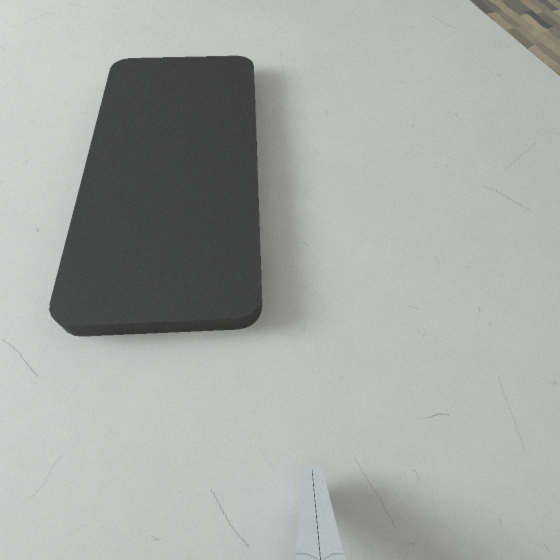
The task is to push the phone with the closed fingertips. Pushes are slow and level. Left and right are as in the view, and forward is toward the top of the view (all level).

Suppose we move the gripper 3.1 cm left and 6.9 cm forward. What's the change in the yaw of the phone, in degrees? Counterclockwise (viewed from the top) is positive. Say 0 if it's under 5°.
0

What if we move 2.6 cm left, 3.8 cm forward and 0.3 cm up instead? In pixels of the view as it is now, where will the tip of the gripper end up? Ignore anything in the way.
(228, 352)

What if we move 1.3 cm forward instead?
(309, 432)

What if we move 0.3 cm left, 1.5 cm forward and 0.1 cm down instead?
(299, 428)

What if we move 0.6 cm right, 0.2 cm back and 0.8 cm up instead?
(336, 483)

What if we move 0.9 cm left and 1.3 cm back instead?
(281, 533)
